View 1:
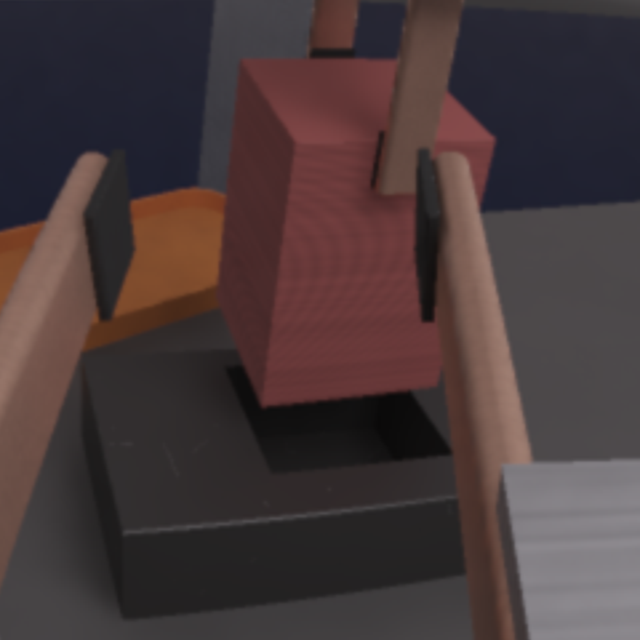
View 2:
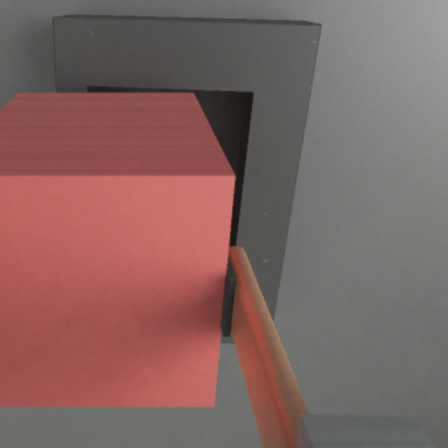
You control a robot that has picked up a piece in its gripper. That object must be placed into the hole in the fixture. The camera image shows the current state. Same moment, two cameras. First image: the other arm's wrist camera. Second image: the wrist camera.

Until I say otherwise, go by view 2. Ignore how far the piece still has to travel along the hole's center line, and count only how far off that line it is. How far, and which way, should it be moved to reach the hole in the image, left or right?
19 mm right
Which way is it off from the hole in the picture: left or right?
Left
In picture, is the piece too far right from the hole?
No
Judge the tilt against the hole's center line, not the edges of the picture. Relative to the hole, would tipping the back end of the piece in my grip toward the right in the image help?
No
